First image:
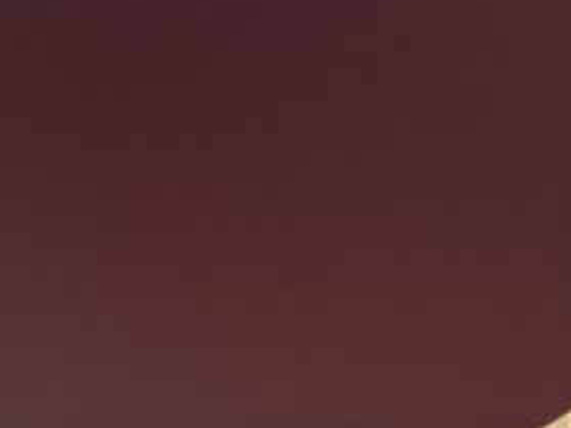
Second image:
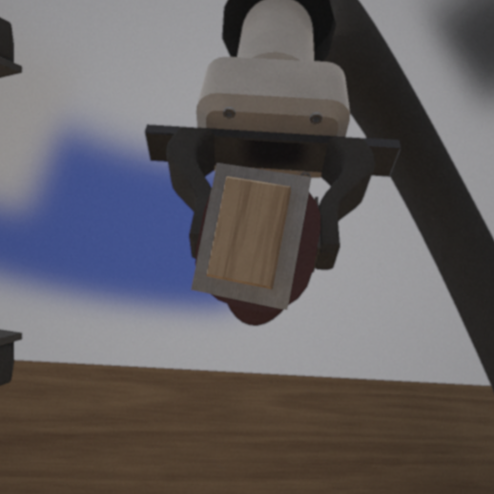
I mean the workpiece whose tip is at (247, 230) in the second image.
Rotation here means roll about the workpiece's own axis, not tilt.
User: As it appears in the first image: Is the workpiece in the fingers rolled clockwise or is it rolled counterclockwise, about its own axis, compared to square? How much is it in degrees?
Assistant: 7 deg counterclockwise
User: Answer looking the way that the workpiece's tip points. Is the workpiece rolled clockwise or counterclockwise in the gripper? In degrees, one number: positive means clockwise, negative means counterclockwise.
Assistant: -7
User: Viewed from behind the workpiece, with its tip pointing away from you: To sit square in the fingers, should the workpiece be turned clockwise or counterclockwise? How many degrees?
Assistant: 7 deg clockwise
